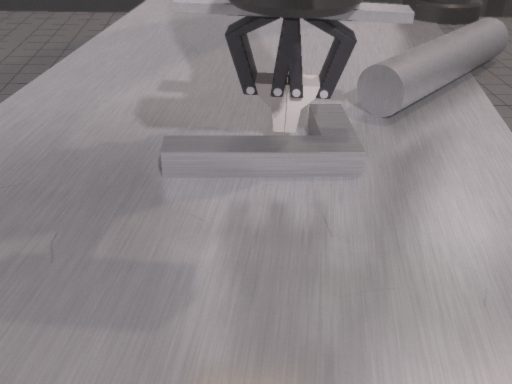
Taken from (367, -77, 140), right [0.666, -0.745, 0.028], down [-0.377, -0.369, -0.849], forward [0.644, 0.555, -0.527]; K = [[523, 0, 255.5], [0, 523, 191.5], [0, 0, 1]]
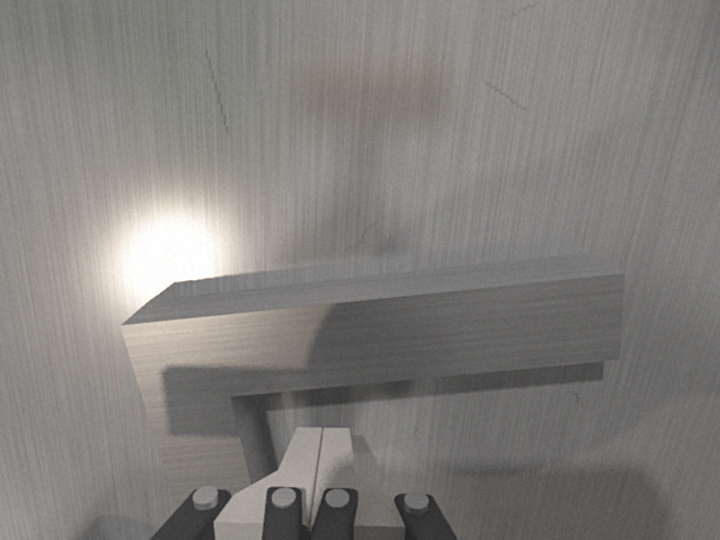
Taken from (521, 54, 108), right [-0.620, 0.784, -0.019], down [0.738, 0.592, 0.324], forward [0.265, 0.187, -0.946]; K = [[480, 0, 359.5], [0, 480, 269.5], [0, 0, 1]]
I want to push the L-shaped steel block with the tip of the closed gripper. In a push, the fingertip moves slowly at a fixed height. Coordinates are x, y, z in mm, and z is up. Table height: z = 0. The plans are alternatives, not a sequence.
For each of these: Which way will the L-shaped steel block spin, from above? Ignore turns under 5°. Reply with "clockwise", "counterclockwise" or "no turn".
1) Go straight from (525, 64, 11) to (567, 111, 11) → clockwise
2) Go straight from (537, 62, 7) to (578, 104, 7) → clockwise
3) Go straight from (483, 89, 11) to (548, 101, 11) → clockwise
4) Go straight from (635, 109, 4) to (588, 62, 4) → clockwise
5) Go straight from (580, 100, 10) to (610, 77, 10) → clockwise
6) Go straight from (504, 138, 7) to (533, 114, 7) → no turn
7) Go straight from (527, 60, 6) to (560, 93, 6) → clockwise
